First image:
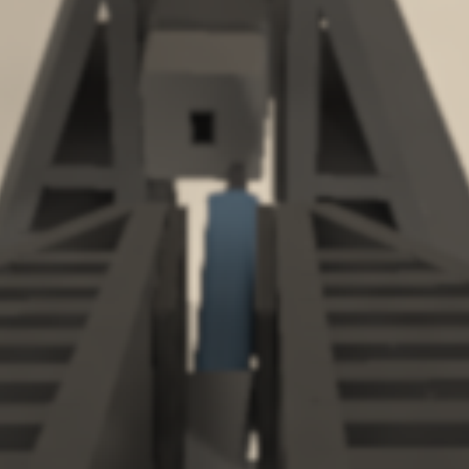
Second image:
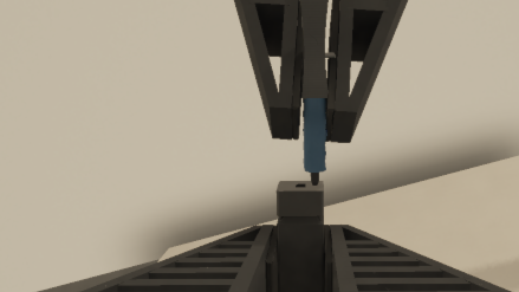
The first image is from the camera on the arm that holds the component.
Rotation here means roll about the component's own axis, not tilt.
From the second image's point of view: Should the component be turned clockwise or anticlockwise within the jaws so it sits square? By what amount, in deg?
4.7° clockwise
